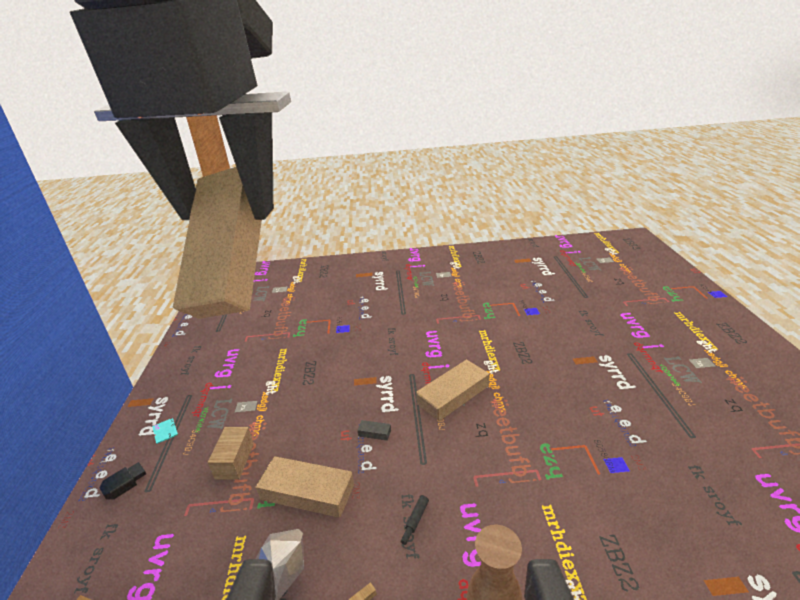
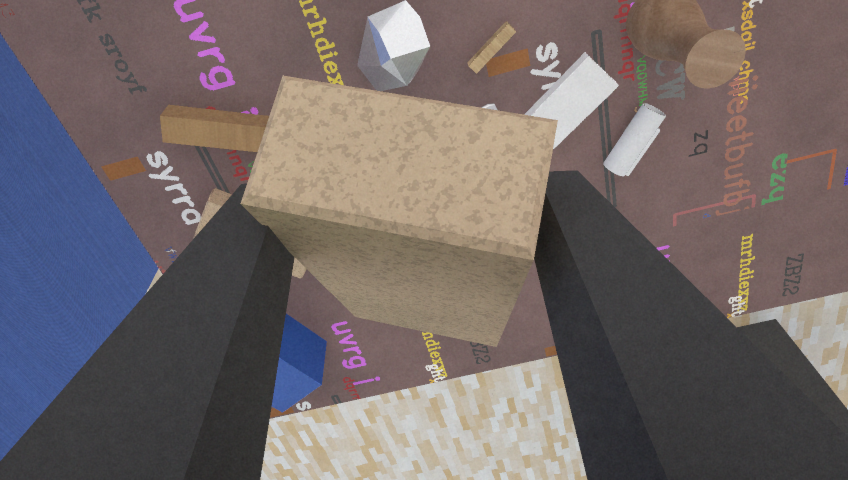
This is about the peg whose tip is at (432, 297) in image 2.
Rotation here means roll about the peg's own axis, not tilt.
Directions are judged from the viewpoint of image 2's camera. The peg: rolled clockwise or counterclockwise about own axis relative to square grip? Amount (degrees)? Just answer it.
15 degrees clockwise

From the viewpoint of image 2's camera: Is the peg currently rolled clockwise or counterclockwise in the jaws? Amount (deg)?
15 degrees clockwise
